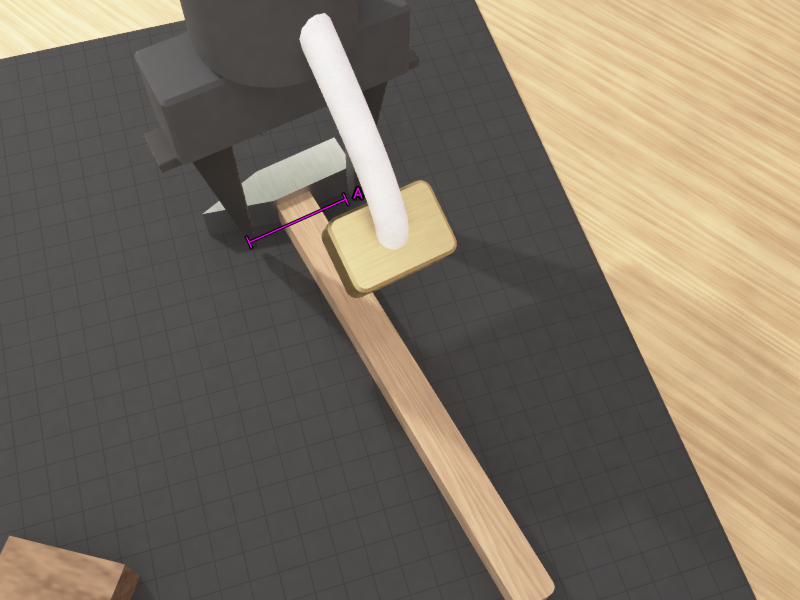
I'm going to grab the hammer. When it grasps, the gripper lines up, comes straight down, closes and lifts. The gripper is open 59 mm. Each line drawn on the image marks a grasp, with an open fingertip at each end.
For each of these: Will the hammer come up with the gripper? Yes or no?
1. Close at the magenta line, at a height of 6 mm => Yes
